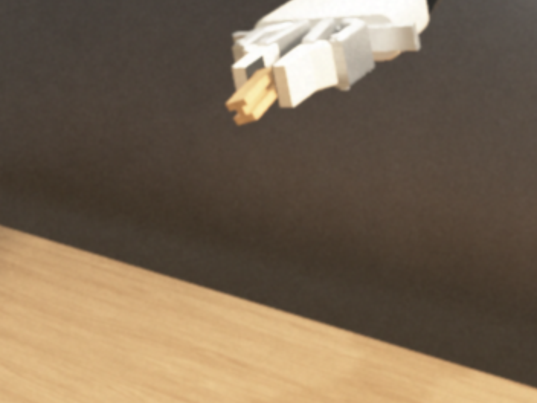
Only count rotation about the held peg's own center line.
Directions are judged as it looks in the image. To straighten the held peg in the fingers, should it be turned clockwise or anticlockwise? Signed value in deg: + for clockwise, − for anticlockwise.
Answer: 16
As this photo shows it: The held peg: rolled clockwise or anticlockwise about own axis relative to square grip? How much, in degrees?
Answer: 16° anticlockwise
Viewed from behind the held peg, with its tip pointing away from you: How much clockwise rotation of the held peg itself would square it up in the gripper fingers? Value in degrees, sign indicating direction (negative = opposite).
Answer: -16
